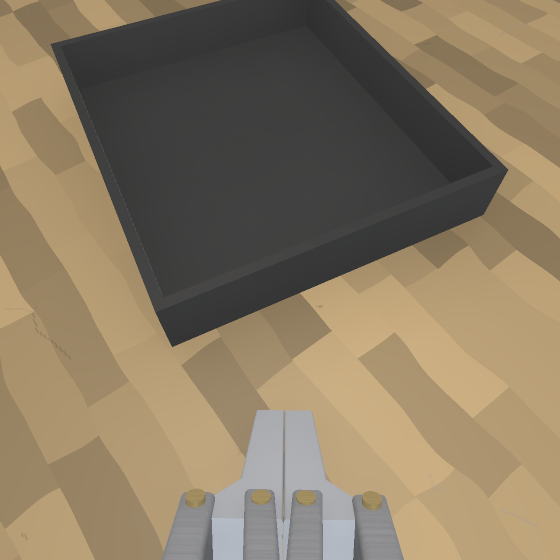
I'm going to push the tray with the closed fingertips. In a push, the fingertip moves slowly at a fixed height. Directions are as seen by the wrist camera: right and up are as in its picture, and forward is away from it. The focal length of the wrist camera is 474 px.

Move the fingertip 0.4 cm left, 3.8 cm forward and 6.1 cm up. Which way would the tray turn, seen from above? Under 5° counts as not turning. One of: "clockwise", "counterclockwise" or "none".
none

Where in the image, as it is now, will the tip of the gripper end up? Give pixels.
(274, 246)

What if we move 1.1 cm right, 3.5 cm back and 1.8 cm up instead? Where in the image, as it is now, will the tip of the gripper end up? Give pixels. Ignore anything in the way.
(330, 397)

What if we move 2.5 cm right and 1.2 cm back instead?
(369, 438)

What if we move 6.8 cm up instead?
(284, 215)
